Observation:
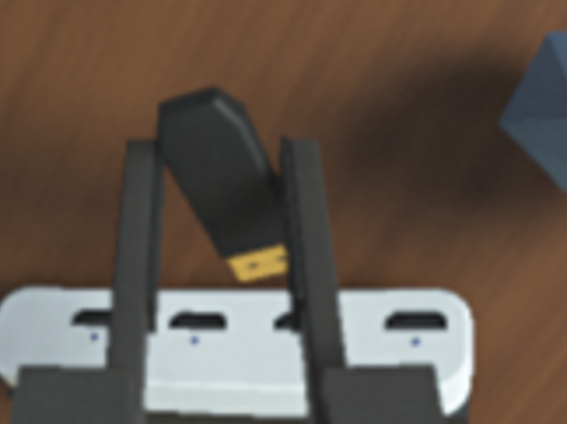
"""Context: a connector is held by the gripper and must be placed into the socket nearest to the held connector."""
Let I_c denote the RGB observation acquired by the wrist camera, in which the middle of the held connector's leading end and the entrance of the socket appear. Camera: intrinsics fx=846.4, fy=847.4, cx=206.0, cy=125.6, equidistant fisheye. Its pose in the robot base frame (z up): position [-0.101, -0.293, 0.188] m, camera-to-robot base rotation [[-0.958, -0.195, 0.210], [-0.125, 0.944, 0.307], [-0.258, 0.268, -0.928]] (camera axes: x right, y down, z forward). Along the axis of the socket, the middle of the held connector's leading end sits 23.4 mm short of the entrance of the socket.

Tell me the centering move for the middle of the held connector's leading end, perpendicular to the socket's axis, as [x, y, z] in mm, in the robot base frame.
[-3.4, -0.1, 1.1]

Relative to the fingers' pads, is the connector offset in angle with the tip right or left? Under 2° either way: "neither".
Right

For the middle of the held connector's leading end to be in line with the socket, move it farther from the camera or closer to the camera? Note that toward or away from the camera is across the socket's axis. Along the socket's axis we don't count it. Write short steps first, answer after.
Tip at (272, 265), socket at (304, 321)
Gap along the axis ≈ 23.4 mm
Pushed straight in, it lands at (291, 316)
Its miss has a component of 9.6 px farther from the camera
Scale that way ≈ 3.76 px/mm
Offset = 9.6 / 3.76 = 2.6 mm
Final answer: Closer

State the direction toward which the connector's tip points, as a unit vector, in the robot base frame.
[-0.36, 0.81, -0.47]

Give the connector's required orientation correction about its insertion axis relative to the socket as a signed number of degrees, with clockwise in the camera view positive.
11°

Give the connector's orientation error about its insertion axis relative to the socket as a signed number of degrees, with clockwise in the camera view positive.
-11°

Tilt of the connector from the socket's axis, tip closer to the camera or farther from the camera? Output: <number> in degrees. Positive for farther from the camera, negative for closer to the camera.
-9

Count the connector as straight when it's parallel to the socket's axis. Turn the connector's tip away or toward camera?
away

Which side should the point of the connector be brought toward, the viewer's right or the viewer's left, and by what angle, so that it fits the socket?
The viewer's left, 5°

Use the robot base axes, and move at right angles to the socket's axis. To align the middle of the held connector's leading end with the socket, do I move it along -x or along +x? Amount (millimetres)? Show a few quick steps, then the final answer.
Move right ≈ 2.6 mm, along [-0.84, -0.44, -0.31]
Move farther from the camera ≈ -2.5 mm, along [0.50, -0.42, -0.76]
x: 2.6 × -0.84 + -2.5 × 0.5 = -3.4 mm
Final answer: -x, 3.4 mm

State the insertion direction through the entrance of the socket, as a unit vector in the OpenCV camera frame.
[0.25, 0.64, 0.73]

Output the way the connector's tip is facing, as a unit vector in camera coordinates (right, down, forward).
[0.36, 0.70, 0.61]

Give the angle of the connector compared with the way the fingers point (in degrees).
89°

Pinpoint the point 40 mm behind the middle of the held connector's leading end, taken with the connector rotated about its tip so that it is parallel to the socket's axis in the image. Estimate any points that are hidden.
(229, 148)

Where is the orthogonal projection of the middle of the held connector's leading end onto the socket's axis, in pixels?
(287, 271)
